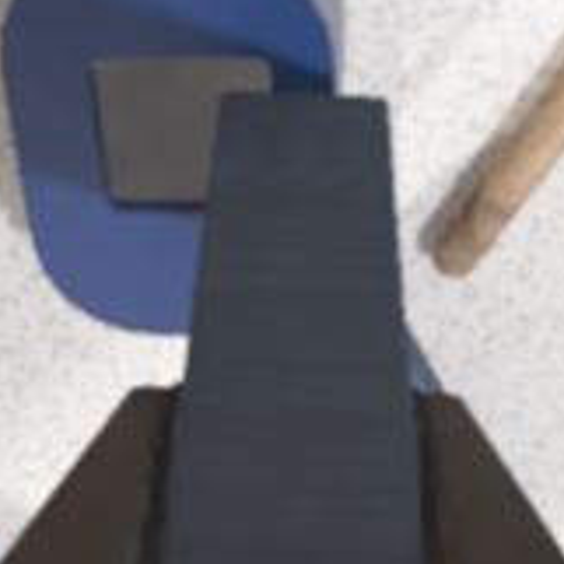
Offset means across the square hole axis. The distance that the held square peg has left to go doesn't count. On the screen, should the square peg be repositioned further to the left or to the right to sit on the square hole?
It should be repositioned further to the left.
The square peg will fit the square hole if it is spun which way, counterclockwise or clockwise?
counterclockwise
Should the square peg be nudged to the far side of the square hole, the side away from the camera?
No
